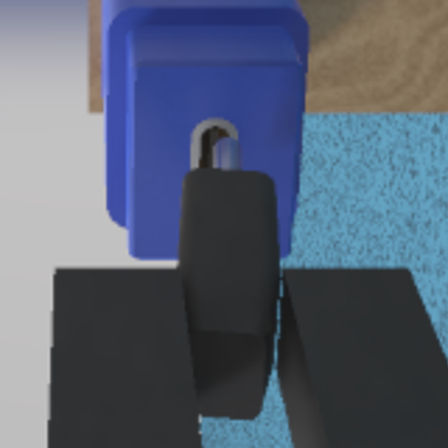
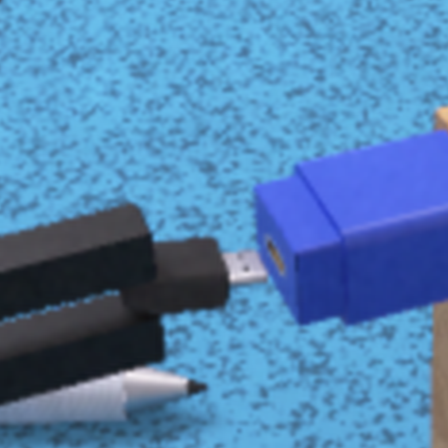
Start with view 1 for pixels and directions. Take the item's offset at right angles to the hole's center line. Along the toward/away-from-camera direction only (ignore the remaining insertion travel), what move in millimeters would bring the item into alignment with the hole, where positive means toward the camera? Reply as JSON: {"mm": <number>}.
{"mm": -1}

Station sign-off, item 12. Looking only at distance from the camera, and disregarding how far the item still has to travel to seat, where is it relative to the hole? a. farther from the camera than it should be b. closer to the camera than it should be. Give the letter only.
b

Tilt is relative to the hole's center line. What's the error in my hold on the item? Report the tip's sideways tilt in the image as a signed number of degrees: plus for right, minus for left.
7°

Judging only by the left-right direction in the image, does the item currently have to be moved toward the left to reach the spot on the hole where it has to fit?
Yes

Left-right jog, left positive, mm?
1 mm

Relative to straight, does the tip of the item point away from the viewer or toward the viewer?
toward

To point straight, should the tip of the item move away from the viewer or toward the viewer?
away
